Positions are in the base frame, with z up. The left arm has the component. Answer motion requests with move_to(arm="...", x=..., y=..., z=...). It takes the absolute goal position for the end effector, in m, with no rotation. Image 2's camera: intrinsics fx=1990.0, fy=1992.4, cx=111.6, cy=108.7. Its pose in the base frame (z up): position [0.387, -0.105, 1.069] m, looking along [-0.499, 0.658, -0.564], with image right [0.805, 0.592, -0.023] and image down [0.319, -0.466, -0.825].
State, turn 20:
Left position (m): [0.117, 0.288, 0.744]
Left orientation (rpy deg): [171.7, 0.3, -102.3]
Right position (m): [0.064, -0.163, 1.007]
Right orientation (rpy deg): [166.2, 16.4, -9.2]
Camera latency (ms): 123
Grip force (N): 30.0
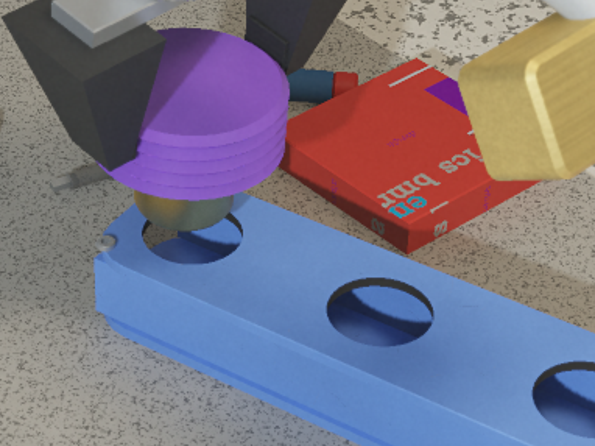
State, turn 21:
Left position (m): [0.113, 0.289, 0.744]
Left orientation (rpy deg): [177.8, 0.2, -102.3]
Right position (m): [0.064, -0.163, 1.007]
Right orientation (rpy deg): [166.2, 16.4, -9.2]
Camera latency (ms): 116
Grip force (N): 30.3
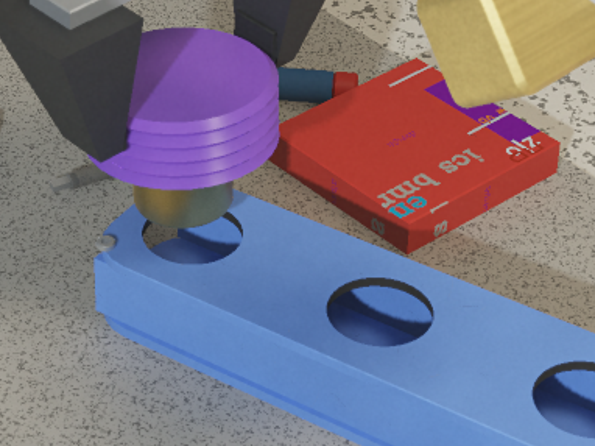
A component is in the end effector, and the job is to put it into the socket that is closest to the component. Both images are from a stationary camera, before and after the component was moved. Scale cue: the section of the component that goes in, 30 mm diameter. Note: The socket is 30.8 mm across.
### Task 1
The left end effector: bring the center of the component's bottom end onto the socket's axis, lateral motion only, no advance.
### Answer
move_to(arm="left", x=0.116, y=0.290, z=0.744)
